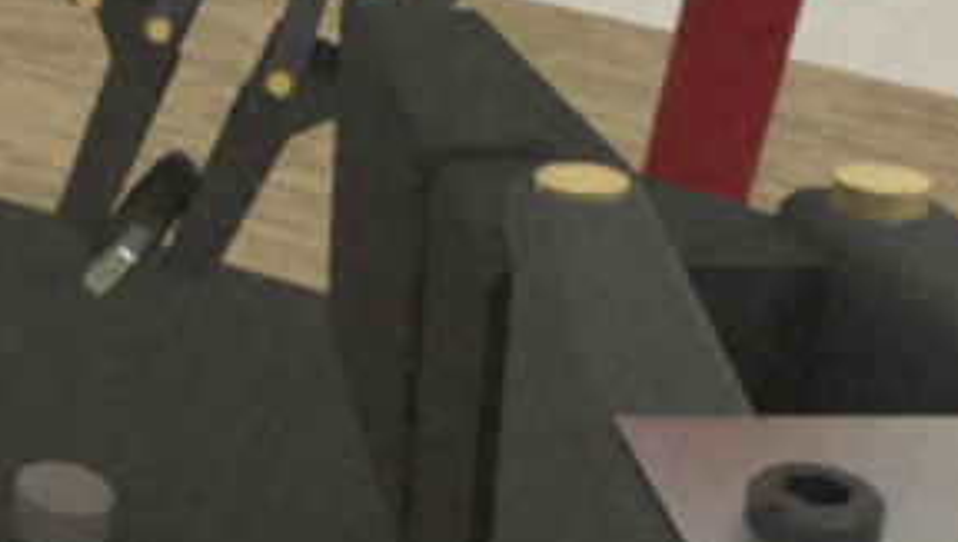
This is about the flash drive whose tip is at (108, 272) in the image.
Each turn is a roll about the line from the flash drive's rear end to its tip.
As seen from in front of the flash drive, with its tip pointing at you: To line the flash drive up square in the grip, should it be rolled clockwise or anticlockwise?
anticlockwise

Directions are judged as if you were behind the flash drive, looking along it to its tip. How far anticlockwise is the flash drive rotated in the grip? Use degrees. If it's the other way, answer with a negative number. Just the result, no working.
17.9

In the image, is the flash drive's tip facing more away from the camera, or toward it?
toward

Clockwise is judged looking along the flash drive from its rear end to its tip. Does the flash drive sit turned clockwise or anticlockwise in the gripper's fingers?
anticlockwise

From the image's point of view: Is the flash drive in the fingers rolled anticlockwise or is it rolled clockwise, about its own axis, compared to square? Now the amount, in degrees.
clockwise, 17.9°
